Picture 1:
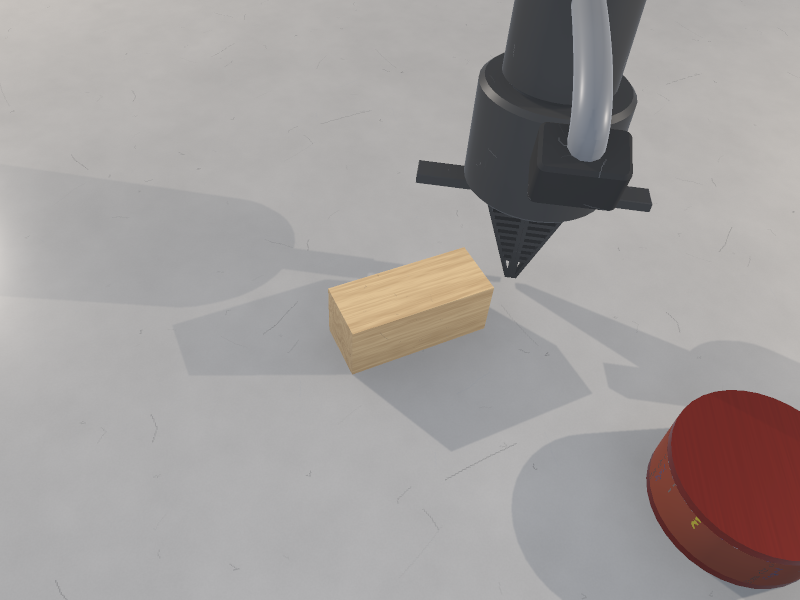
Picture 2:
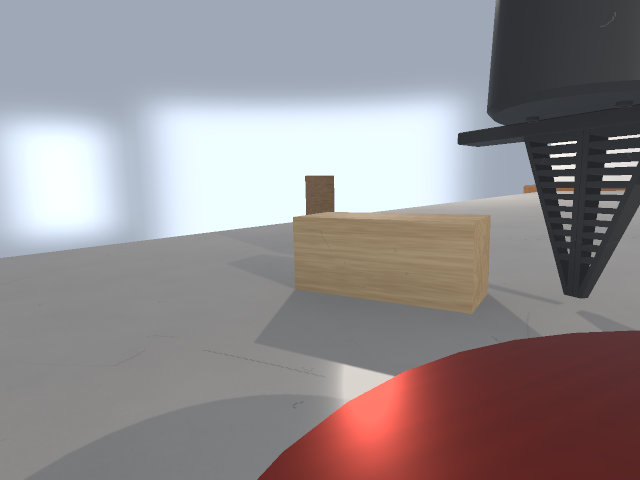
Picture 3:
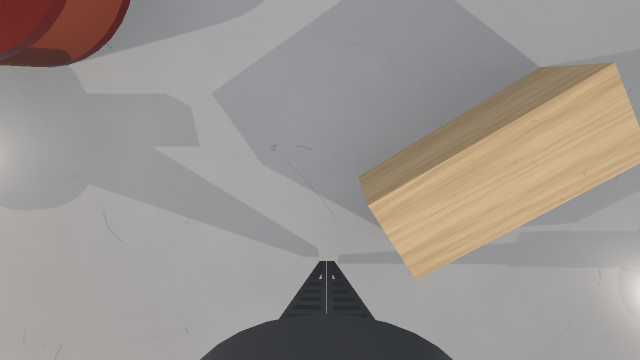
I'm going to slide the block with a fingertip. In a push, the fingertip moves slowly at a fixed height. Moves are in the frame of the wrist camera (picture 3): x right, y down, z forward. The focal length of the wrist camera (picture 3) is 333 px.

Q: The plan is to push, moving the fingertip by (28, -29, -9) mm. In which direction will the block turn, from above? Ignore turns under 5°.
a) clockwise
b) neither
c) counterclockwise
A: b

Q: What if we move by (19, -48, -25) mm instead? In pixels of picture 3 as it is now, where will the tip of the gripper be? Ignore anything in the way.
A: (376, 158)
